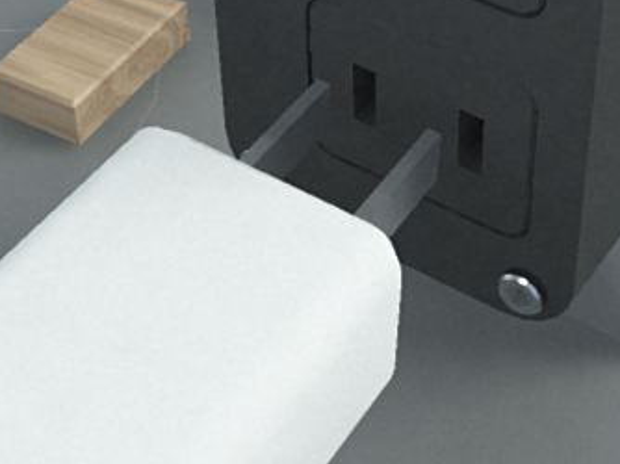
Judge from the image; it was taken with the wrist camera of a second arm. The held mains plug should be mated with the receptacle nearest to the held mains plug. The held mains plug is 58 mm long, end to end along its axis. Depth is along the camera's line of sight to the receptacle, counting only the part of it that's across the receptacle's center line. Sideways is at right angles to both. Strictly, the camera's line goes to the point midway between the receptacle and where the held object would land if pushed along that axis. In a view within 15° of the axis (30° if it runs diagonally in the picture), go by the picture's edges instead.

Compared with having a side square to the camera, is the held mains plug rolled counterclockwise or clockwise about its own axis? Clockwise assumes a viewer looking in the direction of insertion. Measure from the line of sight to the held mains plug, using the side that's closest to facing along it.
counterclockwise
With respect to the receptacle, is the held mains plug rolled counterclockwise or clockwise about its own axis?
clockwise
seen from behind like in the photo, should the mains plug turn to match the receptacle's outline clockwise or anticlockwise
anticlockwise
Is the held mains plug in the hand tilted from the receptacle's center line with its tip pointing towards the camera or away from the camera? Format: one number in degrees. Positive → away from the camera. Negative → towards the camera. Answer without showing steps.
1
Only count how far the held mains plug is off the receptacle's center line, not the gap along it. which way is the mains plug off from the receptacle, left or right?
left
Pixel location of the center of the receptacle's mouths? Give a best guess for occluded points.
[416, 119]
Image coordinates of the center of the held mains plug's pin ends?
[379, 126]
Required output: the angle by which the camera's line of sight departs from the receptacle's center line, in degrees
51°
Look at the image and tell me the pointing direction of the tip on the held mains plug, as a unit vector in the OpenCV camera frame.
[0.49, -0.51, 0.71]
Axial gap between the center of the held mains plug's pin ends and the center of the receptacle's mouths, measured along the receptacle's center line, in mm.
3.7 mm
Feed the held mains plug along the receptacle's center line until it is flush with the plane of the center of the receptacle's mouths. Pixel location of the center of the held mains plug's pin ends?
[399, 105]
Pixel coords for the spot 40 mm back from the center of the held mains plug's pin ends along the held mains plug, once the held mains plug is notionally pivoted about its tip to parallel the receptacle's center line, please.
[107, 404]
